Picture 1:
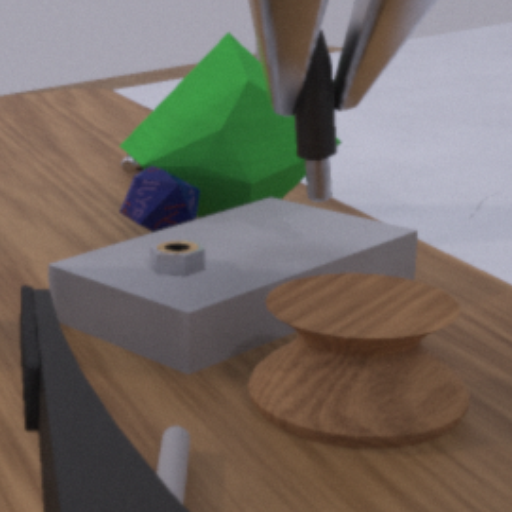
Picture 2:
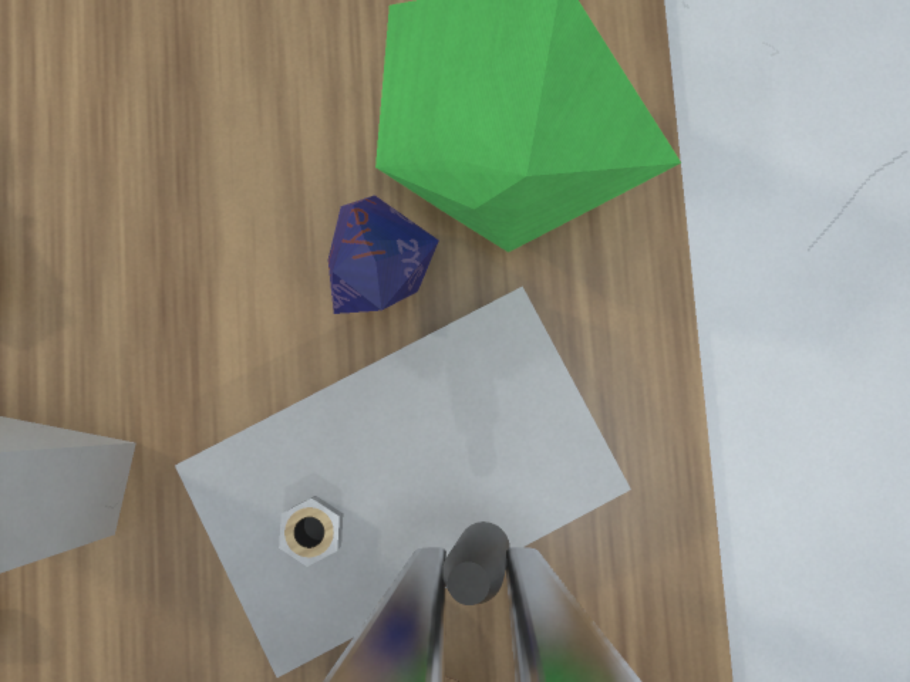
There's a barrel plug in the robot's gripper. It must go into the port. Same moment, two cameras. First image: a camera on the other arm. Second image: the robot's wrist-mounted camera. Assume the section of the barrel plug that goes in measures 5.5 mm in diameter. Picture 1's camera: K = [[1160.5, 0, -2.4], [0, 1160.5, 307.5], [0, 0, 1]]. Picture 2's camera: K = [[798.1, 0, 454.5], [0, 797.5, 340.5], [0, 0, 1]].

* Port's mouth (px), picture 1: [177, 247]
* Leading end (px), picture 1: [320, 199]
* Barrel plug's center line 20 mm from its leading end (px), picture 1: [314, 115]
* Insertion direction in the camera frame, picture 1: [0.06, 0.94, 0.35]
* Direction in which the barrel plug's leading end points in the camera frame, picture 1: [0.17, 0.91, 0.37]
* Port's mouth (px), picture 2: [309, 532]
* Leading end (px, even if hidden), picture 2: [488, 537]
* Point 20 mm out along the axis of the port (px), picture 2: [287, 548]
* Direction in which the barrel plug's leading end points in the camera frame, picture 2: [0.11, 0.08, 0.99]
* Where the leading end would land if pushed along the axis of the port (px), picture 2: [486, 531]
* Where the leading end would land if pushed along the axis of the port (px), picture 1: [318, 231]
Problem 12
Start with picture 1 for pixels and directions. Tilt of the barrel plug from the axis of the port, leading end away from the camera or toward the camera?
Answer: Away
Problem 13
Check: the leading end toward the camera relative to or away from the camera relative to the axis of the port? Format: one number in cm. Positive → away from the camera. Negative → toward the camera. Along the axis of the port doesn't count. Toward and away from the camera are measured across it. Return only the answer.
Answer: 1.24
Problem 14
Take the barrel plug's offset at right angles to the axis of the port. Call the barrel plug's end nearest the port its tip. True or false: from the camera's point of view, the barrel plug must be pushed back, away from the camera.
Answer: False
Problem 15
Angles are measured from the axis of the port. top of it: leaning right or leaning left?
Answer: left
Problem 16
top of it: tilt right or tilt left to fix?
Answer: right
